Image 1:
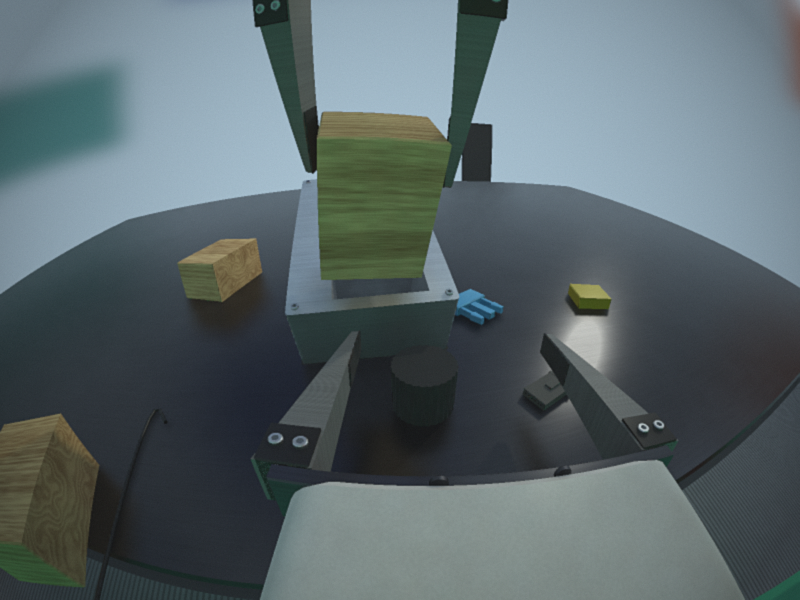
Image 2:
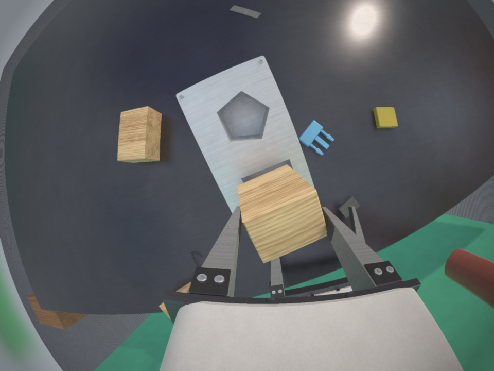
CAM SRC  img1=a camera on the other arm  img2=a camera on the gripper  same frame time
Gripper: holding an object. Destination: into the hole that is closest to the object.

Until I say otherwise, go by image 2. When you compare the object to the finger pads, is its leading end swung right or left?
Left
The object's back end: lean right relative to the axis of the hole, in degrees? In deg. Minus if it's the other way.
5
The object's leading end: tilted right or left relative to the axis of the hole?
Left
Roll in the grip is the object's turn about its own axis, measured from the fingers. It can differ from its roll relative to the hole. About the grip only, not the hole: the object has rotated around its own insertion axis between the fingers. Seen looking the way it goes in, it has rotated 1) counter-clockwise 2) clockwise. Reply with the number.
1
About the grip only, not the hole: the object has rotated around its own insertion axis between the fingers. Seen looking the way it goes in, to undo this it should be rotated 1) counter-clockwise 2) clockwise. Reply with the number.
2
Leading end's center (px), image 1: (368, 255)
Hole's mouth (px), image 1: (377, 270)
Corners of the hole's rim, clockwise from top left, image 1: (330, 252), (415, 245), (429, 290), (331, 299)
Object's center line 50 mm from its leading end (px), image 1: (375, 180)
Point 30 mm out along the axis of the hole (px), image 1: (376, 230)
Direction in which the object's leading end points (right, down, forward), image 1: [-0.12, 0.68, 0.73]
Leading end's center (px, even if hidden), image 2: (269, 191)
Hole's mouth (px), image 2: (272, 185)
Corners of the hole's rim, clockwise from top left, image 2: (241, 178), (289, 159), (301, 192), (255, 210)
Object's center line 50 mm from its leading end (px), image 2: (279, 212)
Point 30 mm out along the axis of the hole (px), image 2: (275, 196)
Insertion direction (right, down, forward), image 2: [0.00, -0.34, 0.94]
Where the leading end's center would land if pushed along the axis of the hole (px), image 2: (268, 187)
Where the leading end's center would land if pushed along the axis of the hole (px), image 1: (369, 271)
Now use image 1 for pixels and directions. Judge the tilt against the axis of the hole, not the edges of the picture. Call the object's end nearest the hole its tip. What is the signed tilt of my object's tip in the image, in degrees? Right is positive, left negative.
-5°
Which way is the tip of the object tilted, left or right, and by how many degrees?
Left, 5 degrees
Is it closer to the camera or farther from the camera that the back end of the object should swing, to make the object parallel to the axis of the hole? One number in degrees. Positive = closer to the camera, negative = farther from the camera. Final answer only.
0
